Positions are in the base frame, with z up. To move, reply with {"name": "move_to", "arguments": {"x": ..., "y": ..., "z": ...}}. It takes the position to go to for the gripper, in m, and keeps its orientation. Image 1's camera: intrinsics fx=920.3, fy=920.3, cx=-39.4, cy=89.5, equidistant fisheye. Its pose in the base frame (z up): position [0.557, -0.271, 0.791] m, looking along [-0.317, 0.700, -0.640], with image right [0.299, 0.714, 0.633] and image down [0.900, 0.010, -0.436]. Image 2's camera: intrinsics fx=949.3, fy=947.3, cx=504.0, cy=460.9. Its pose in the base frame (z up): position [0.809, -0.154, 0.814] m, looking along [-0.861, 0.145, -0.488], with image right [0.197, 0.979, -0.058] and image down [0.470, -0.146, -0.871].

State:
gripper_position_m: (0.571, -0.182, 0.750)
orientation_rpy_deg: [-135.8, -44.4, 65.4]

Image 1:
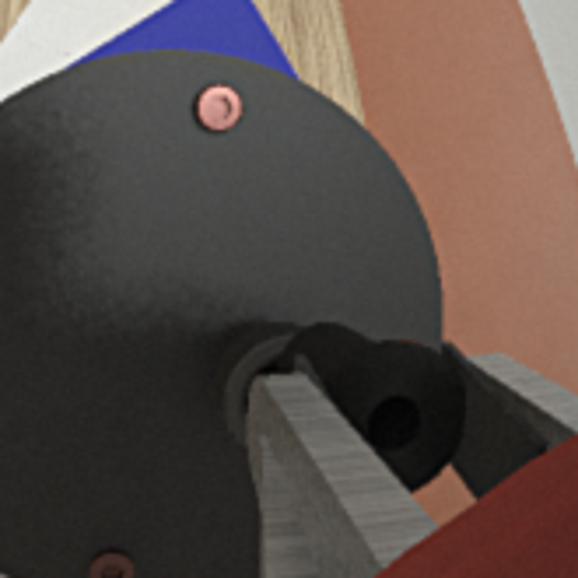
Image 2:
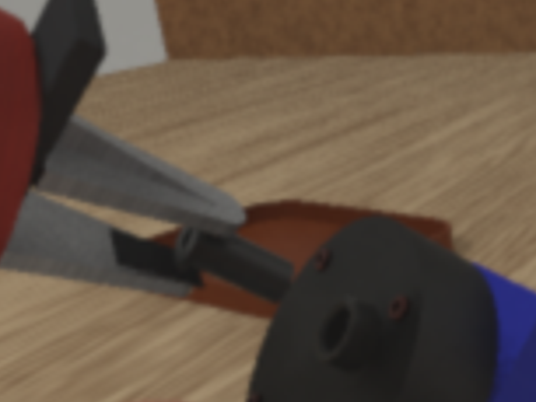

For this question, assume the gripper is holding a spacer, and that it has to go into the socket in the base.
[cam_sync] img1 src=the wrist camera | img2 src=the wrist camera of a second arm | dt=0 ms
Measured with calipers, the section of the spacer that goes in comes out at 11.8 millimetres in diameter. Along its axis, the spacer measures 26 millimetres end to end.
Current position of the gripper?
(0.571, -0.182, 0.750)
